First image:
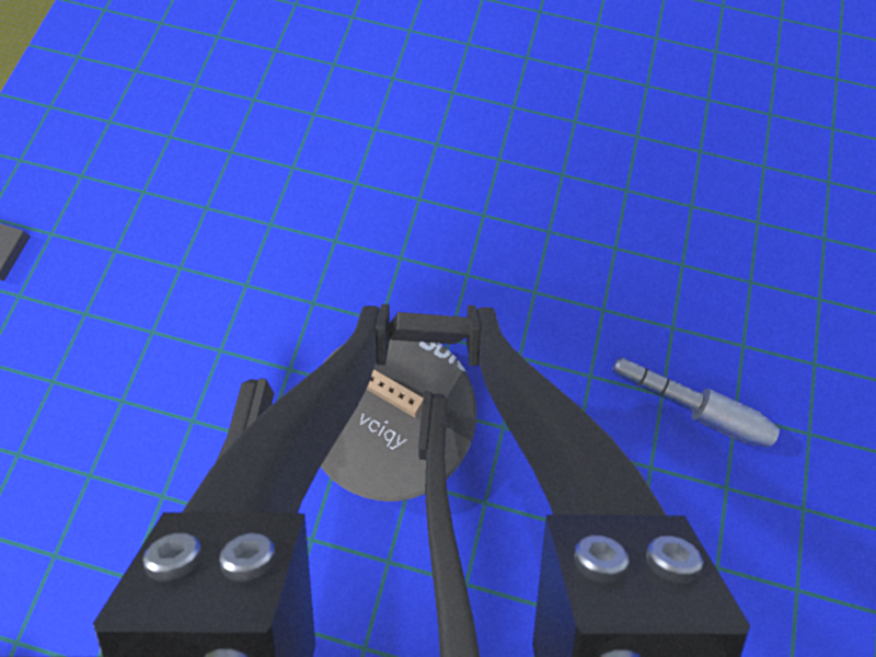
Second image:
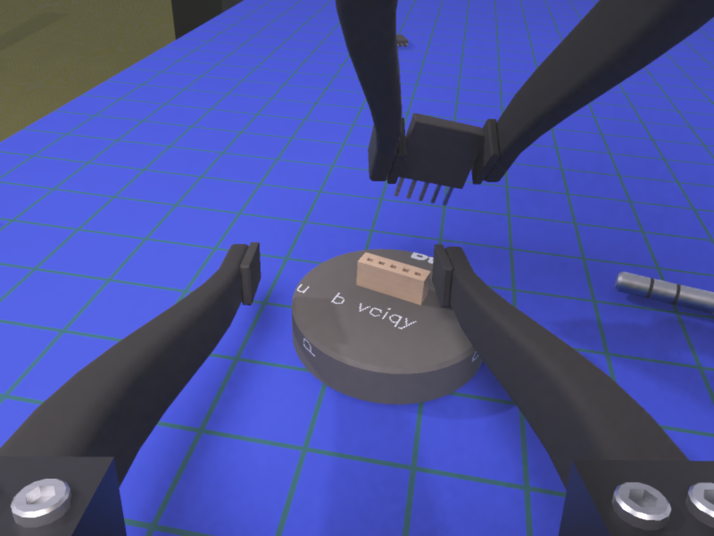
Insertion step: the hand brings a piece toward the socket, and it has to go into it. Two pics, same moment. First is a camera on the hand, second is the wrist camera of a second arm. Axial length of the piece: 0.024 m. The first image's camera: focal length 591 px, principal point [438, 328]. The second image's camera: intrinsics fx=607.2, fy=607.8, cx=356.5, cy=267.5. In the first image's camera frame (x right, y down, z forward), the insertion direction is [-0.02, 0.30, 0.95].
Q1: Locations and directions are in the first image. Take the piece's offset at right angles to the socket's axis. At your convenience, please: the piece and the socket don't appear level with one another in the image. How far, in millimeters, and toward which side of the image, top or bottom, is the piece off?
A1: Toward the top, 12 mm
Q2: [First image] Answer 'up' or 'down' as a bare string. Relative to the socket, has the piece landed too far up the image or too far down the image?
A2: up
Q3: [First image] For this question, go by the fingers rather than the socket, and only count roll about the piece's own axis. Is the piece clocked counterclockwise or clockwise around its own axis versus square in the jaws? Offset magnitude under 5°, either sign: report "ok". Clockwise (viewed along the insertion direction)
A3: ok
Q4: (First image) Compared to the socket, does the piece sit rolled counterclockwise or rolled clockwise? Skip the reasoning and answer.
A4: counterclockwise
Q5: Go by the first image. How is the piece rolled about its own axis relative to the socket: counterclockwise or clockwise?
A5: counterclockwise
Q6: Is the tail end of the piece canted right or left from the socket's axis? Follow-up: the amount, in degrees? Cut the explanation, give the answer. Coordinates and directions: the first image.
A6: right, 11°
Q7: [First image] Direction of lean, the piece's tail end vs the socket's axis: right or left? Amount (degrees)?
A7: right, 11°
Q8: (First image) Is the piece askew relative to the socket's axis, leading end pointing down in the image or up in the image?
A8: up
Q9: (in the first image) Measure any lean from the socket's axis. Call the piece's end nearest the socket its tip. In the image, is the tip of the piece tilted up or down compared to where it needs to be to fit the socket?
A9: up
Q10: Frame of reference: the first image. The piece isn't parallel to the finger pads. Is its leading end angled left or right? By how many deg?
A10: left, 11°
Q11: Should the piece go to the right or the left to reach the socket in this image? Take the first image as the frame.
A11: The left
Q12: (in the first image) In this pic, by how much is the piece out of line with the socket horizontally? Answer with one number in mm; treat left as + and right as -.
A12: -8 mm
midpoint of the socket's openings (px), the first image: [391, 390]
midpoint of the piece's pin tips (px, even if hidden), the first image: [417, 338]
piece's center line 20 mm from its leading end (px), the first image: [431, 325]
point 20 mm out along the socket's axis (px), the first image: [387, 375]
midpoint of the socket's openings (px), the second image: [393, 266]
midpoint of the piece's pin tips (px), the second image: [420, 199]
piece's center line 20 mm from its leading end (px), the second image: [444, 136]
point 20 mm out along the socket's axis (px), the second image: [400, 200]
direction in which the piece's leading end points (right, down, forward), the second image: [-0.25, 0.74, 0.63]
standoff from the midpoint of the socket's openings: 14 mm
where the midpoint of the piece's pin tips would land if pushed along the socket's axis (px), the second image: [415, 242]
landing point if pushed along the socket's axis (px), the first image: [418, 351]
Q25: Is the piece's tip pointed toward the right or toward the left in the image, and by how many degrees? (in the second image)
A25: Toward the left, 12°
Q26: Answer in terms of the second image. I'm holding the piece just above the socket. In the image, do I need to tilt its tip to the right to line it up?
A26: Yes
